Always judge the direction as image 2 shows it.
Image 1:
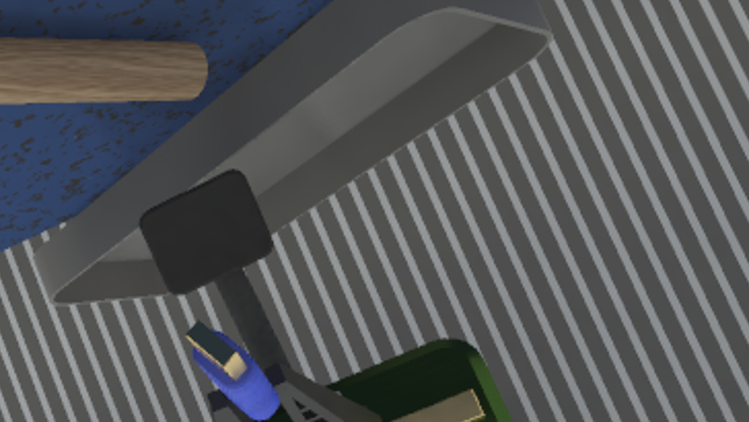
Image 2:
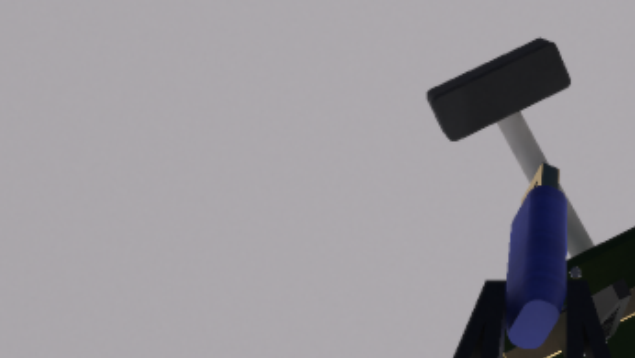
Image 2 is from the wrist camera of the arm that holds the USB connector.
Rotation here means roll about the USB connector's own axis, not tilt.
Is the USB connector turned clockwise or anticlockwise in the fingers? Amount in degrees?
26 deg clockwise
